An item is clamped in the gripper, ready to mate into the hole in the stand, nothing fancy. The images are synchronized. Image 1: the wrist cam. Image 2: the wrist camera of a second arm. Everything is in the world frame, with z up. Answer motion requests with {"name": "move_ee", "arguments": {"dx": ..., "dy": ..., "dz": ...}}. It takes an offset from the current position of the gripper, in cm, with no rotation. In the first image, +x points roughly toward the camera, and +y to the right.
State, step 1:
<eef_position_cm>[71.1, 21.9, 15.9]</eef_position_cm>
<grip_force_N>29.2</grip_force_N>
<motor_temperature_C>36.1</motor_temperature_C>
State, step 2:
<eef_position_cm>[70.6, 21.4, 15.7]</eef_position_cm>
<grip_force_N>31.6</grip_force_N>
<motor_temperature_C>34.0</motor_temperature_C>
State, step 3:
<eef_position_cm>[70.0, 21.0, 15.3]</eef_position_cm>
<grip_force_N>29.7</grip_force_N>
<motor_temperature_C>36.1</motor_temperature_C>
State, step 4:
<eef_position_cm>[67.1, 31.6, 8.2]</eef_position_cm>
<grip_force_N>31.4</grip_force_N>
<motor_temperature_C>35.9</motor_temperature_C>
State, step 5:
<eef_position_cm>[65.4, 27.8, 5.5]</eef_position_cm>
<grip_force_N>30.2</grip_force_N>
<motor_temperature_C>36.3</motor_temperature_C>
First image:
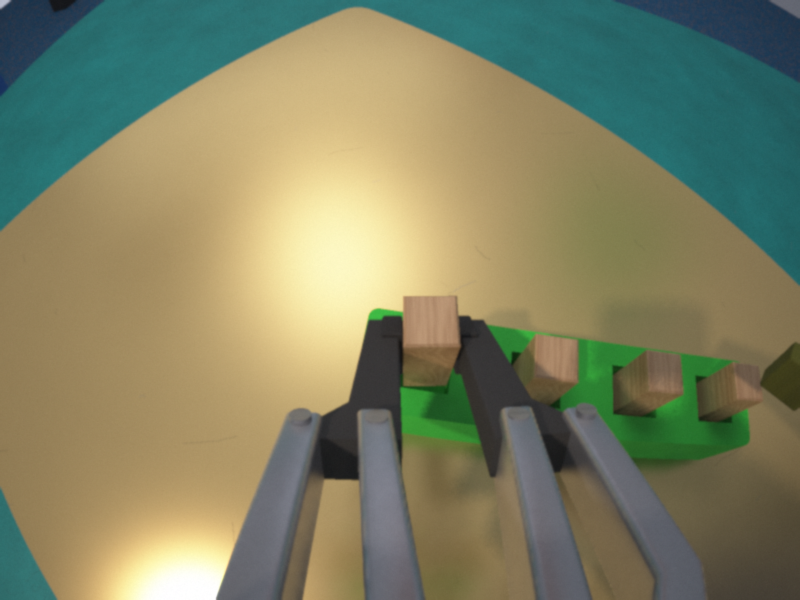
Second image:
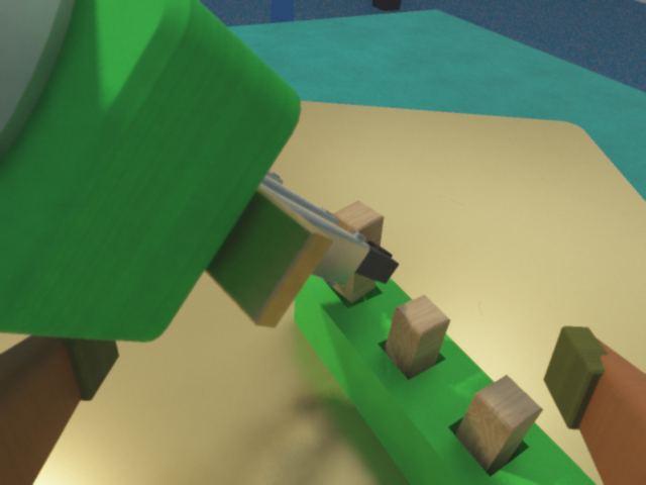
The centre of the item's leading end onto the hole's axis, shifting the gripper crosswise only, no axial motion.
{"name": "move_ee", "arguments": {"dx": -0.1, "dy": 0.0, "dz": 0.0}}
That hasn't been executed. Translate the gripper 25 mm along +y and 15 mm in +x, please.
{"name": "move_ee", "arguments": {"dx": 1.5, "dy": 2.5, "dz": 0.0}}
